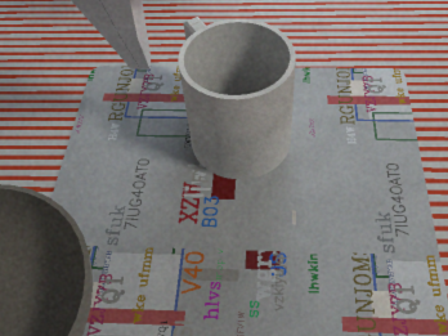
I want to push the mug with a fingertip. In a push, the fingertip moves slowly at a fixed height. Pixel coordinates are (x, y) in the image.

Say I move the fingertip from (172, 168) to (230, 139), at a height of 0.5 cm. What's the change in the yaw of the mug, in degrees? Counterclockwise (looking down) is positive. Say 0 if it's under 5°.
15
